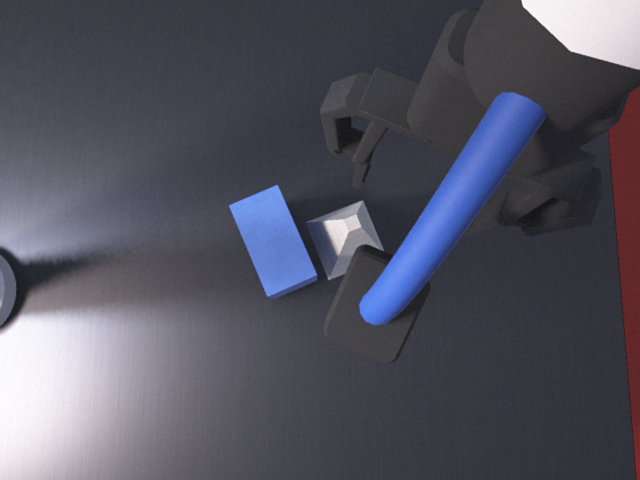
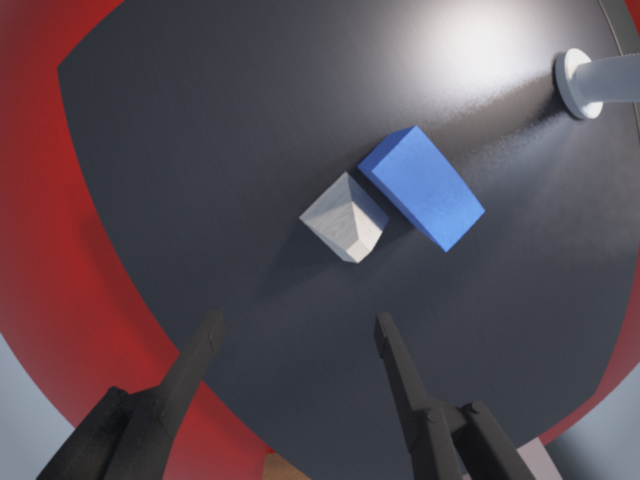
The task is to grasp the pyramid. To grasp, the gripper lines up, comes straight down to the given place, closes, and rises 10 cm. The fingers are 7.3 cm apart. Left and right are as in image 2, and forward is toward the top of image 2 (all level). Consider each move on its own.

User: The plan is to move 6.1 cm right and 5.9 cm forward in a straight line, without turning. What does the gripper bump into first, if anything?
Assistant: Nothing

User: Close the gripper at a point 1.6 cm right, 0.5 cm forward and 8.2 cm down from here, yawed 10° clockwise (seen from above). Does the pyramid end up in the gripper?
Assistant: No.

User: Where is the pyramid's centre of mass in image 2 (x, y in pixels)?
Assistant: (348, 225)
